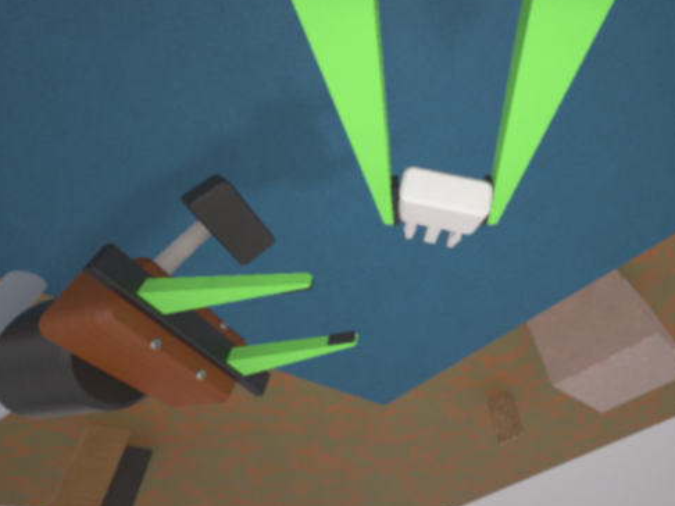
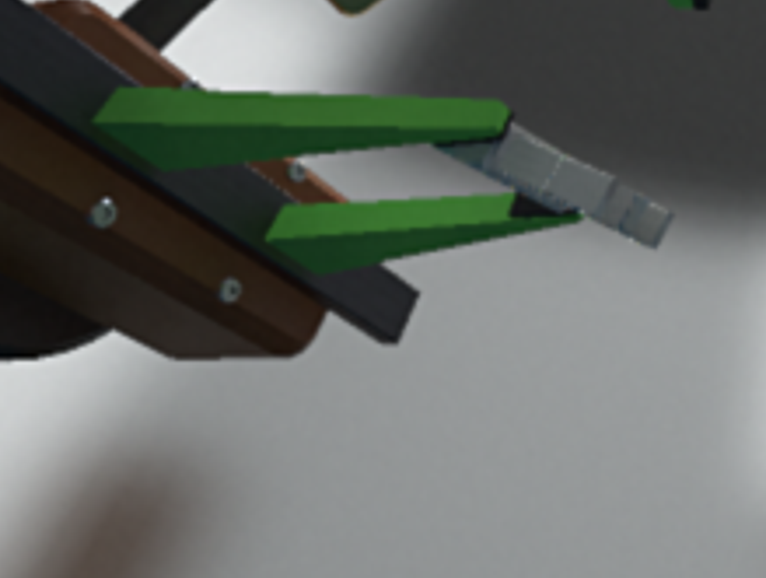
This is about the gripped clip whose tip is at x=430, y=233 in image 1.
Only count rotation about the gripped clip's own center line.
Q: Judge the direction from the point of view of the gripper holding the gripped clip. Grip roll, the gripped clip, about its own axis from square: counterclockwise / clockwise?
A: clockwise
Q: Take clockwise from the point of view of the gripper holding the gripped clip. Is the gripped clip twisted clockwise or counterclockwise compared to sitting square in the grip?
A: clockwise
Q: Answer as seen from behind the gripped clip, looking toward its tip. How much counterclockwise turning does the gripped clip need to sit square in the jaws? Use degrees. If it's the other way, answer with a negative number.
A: 11
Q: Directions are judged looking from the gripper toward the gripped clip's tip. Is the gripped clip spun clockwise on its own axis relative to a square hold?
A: yes
